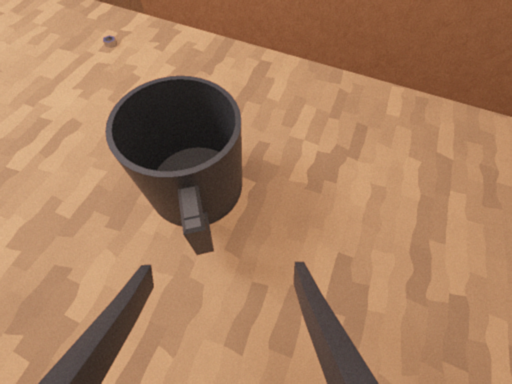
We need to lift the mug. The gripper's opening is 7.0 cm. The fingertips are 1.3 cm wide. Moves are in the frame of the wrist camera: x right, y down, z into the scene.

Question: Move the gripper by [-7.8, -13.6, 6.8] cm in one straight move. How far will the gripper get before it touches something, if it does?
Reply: About 7.3 cm
